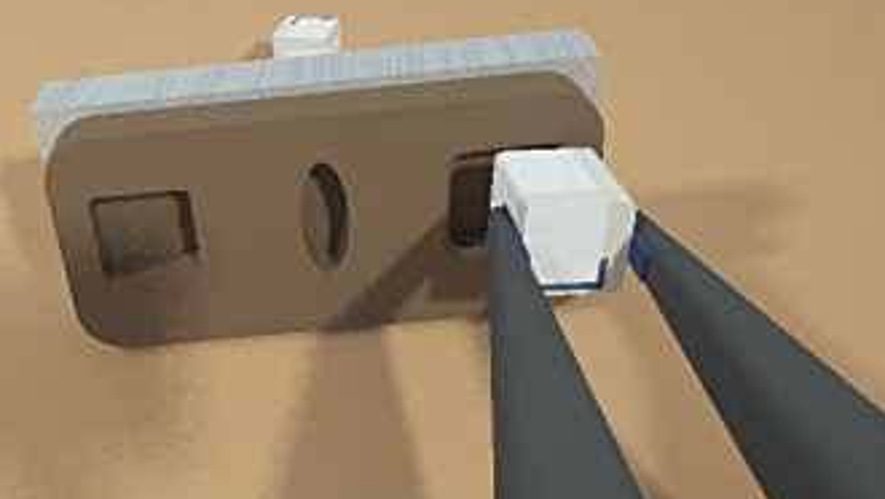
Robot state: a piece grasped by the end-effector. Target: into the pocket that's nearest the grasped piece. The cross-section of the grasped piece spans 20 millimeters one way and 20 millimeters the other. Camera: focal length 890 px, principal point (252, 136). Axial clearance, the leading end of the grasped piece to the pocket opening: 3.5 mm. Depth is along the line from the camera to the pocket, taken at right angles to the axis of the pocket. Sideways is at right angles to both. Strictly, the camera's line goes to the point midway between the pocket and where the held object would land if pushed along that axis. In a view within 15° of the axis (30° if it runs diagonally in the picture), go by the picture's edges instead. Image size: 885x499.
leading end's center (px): (540, 193)
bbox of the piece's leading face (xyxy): [487, 147, 595, 236]
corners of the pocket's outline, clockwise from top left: (451, 159), (568, 148), (560, 243), (450, 253)
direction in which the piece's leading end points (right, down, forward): [-0.02, -0.45, 0.89]
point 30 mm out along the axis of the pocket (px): (551, 291)
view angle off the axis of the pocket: 36°
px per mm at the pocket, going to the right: 4.8
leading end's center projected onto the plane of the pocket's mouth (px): (535, 184)
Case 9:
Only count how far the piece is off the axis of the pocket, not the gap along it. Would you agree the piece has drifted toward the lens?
Yes
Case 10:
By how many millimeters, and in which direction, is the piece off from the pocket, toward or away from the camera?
1.3 mm toward the camera
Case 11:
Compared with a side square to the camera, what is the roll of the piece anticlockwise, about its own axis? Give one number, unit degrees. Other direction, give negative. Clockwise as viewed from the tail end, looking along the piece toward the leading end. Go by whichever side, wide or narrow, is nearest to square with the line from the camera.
-32
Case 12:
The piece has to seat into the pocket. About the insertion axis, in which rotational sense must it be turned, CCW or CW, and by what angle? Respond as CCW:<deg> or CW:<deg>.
CCW:4
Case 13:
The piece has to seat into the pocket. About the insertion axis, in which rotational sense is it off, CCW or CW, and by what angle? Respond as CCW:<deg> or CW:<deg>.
CW:4
